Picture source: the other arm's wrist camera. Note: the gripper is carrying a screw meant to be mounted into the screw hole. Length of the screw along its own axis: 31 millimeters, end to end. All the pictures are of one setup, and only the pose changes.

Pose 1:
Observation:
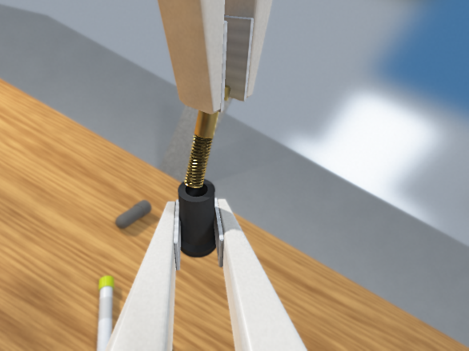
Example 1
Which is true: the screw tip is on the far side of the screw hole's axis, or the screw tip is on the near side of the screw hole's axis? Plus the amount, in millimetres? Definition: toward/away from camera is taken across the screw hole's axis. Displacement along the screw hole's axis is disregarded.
1.0 mm to the far side
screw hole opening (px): (196, 189)
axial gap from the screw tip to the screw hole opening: 1.1 mm

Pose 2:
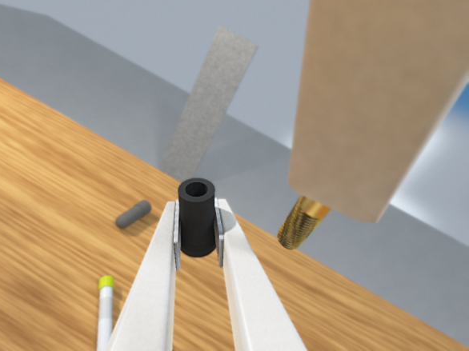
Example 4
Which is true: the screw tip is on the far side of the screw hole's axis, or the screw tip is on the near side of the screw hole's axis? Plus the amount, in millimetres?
16.2 mm to the near side
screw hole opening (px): (196, 189)
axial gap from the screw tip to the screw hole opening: 1.7 mm
